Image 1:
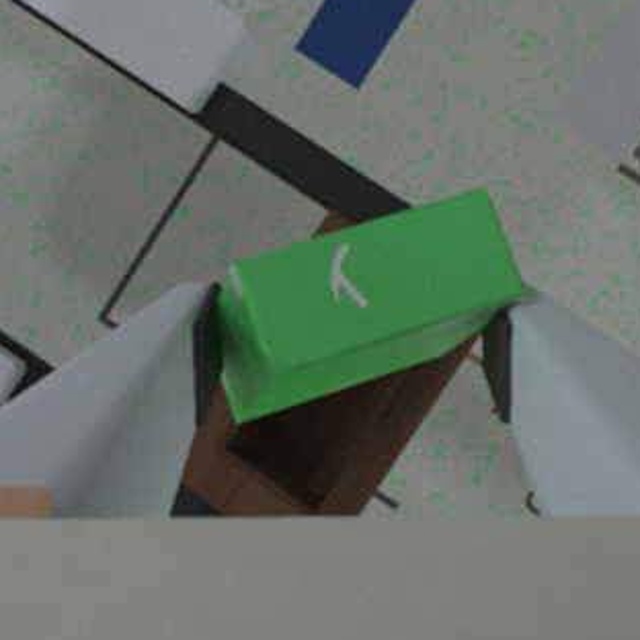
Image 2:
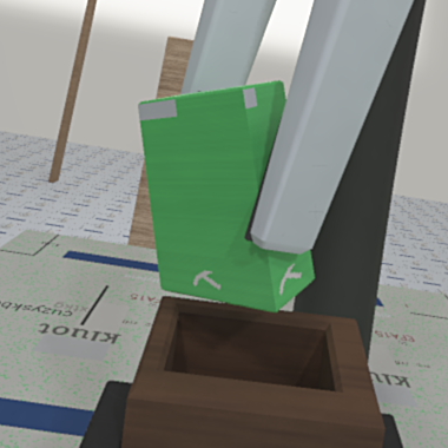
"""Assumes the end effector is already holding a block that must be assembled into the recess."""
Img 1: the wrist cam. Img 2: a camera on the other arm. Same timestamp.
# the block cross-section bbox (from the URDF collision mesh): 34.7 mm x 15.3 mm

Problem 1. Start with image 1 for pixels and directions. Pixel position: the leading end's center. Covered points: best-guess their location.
(324, 343)
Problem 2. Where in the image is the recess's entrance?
(331, 385)
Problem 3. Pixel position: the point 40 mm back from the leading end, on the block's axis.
(374, 288)
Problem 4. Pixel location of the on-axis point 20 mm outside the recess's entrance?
(312, 383)
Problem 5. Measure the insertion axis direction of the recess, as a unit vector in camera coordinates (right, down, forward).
[0.15, 0.10, 0.98]
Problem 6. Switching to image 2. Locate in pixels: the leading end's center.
(235, 286)
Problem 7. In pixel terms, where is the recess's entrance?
(252, 343)
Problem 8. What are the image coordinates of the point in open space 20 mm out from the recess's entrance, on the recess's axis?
(263, 265)
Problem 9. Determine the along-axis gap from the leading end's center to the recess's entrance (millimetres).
15.7 mm
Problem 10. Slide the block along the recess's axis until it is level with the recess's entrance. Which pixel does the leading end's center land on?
(227, 349)
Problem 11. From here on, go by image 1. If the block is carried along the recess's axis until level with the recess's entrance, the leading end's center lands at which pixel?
(338, 348)
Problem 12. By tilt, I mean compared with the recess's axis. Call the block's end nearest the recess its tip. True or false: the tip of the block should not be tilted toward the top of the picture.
False
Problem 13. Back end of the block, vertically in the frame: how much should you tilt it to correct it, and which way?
7.6°, down
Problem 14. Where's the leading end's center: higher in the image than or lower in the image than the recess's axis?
higher
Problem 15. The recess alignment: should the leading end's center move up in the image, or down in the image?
down
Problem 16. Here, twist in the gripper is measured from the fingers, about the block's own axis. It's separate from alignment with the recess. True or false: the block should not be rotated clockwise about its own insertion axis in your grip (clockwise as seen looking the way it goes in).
False
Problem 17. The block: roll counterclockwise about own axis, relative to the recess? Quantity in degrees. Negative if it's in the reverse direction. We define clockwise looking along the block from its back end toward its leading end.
-36.2
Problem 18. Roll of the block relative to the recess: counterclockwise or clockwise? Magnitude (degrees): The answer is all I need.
clockwise, 36.2 degrees
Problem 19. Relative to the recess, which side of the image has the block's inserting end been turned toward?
Left
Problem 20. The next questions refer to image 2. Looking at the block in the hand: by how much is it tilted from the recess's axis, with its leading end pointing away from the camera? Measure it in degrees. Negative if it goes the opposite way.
-10.2
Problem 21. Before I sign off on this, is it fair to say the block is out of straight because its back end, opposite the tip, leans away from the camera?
Yes
